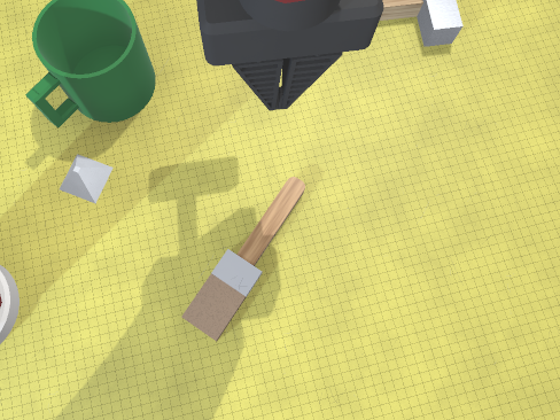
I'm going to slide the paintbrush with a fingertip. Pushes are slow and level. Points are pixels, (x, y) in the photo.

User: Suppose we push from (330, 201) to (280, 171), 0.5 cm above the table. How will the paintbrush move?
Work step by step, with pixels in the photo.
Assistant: In the photo, it goes mostly left.
The center of mass is at (244, 262).
The push's line passes above the center of mass.
Pushing left, above the center of mass, turns it counterclockwise.
Answer: It slides, and turns counterclockwise by about 15° (seen from above).
